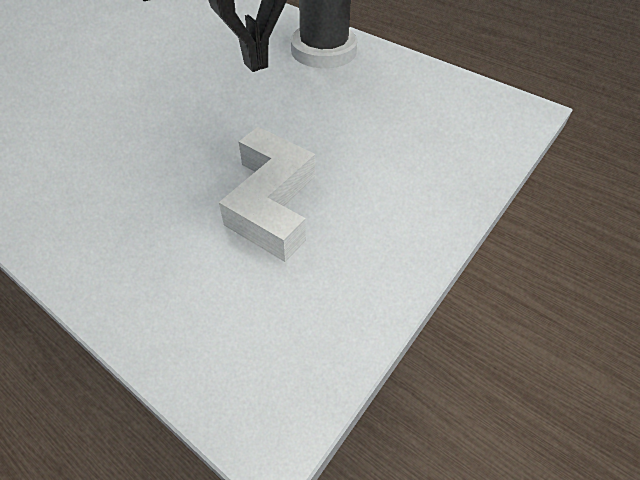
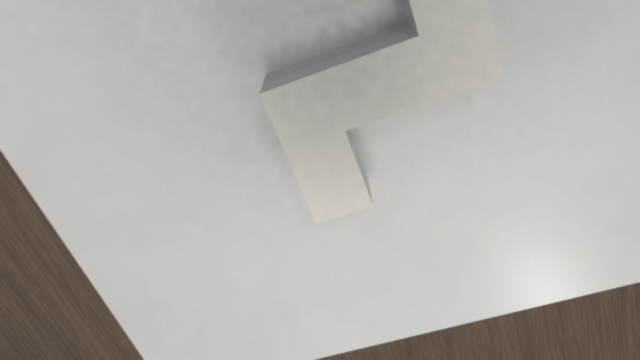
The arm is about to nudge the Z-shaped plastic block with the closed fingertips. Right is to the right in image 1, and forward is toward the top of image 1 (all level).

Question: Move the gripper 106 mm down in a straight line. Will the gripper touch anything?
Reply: No
